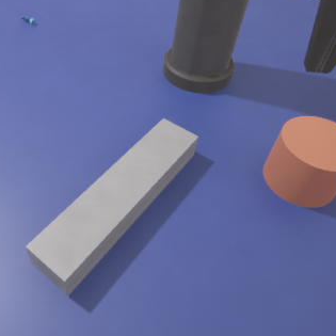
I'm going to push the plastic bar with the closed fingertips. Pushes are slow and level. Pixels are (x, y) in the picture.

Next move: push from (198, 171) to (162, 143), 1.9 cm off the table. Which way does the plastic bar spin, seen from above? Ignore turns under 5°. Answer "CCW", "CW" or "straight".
CCW
